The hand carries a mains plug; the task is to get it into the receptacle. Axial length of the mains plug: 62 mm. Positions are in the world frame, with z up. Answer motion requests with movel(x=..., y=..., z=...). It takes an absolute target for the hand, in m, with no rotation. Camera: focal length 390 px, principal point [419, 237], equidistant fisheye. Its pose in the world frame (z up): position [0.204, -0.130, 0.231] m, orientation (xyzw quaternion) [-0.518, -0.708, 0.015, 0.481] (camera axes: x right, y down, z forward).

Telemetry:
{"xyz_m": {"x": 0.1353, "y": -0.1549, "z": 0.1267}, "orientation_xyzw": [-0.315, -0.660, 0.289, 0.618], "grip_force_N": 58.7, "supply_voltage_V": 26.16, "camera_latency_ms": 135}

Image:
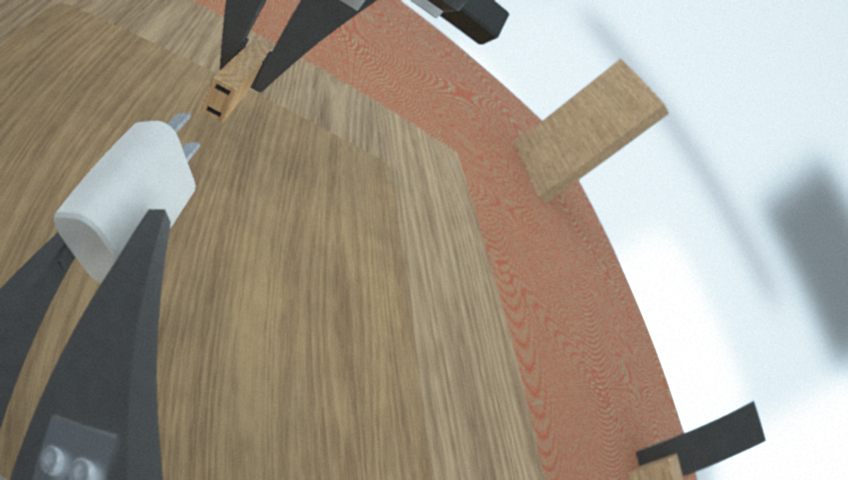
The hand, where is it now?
{"x": 0.1353, "y": -0.1549, "z": 0.1267}
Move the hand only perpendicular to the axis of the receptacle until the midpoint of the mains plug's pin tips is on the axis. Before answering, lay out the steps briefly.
Now at {"x": 0.1353, "y": -0.1549, "z": 0.1267}
Move by {"x": -0.0001, "y": 0.0005, "z": -0.0049}
x: 0.1353 - 0.0001 = 0.1352
y: -0.1549 + 0.0005 = -0.1544
z: 0.1267 - 0.0049 = 0.1218
Final answer: movel(x=0.1352, y=-0.1544, z=0.1218)
